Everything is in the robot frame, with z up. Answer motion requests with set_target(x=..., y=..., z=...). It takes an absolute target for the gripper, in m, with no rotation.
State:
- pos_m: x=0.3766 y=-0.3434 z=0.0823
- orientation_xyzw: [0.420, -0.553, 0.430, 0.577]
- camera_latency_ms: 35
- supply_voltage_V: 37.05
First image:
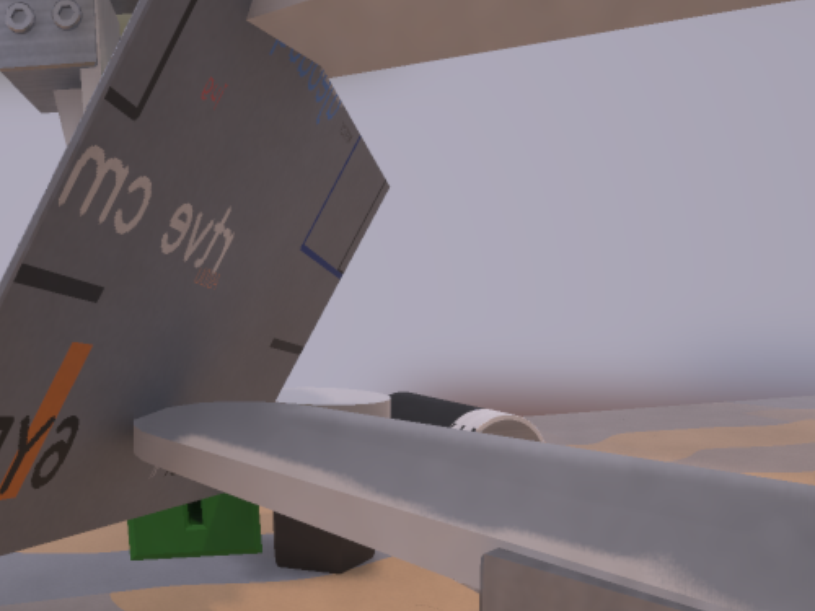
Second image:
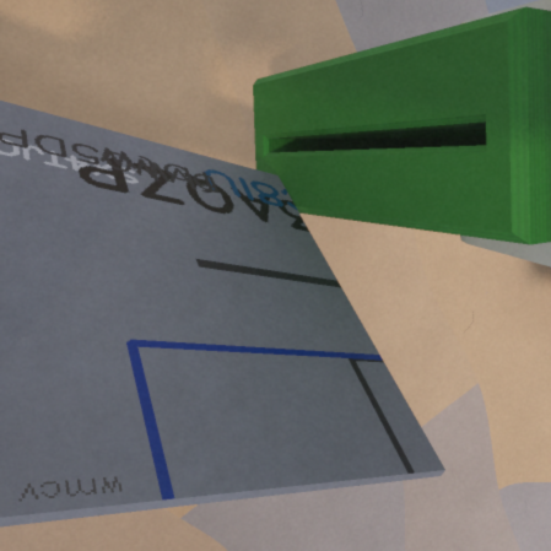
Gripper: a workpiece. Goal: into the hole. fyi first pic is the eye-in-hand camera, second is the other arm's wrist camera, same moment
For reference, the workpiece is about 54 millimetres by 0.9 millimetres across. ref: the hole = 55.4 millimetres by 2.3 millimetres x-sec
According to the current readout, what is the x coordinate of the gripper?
0.3766
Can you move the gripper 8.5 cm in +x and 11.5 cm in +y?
set_target(x=0.4616, y=-0.2284, z=0.0823)
